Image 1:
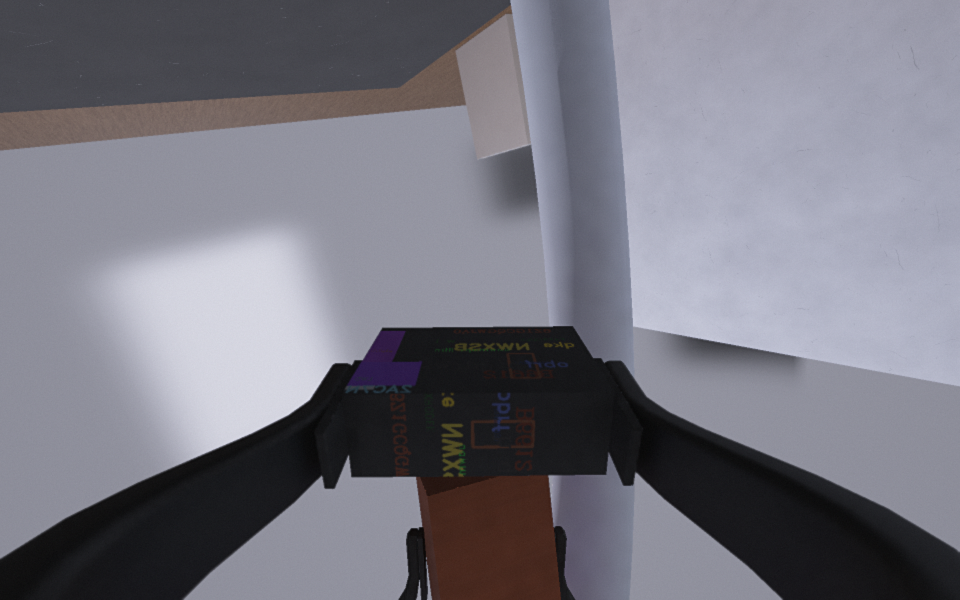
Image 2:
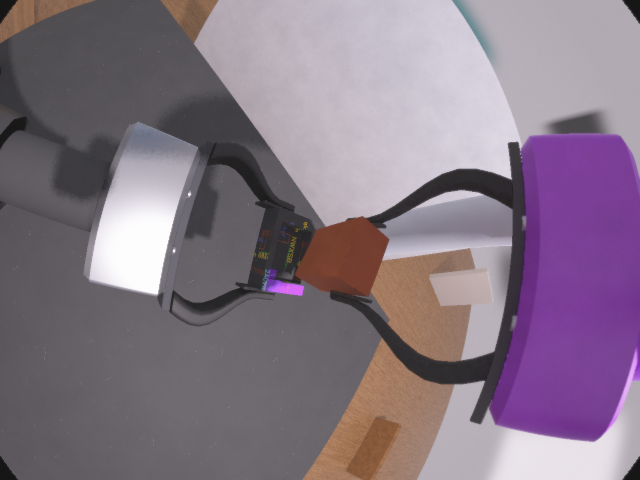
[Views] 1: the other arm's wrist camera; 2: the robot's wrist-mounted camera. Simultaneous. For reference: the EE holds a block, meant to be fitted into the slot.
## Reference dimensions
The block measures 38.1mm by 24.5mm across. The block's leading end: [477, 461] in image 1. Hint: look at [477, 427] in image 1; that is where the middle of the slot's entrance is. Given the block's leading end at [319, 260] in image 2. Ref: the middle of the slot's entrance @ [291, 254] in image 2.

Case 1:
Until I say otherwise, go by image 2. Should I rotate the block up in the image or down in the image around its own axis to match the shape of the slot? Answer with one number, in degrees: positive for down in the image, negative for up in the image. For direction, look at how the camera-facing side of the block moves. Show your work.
Across its leading end, its midline runs from [308, 283] to [329, 238]
Matched to the slot, that would run from [315, 286] to [323, 234]
So it's rolled about 18° up in the image
=> 18
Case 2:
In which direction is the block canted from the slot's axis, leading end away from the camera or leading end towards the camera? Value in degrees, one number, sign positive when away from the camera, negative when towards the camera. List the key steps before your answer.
If it were straight, the block would be seen about 42° from end-on
It's seen about 31° from end-on
Its rear end leans 42 - 31 = 11° towards the camera, so its leading end points away from the camera
=> 11
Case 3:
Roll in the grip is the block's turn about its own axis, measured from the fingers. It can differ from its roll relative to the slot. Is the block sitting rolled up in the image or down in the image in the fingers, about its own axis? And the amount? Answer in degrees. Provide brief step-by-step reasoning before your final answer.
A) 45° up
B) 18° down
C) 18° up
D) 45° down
Across its leading end, its midline runs from [308, 283] to [329, 238]
Square in the fingers, that would run from [315, 286] to [323, 234]
So it's rolled about 18° up in the image
=> C
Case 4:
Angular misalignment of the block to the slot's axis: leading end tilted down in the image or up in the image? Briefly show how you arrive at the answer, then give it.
Leading end at [319, 260]
50 mm back along its center line: [365, 256]
If it were straight, that would be at [376, 268]
The difference has a component of 10.6 px up in the image
At about 1.76 px/mm, that's 10.6 / 1.76 = 6.0 mm
Its rear end leans asin(6.0 / 50) = 7° that way, so its leading end points down in the image
=> Down
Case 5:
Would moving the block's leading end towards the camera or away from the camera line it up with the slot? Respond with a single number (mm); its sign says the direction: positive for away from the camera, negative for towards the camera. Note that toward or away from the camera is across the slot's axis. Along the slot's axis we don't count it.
-10.8
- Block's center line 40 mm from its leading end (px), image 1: [490, 575]
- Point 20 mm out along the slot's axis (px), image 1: [478, 484]
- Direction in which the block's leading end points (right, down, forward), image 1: [-0.11, -0.99, -0.08]
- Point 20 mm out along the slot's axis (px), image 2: [308, 256]
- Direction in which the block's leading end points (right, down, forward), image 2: [-0.52, 0.11, 0.85]
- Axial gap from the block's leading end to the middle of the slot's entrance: 20.2 mm
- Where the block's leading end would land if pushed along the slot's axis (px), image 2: [302, 257]
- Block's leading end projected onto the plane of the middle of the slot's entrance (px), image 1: [477, 407]
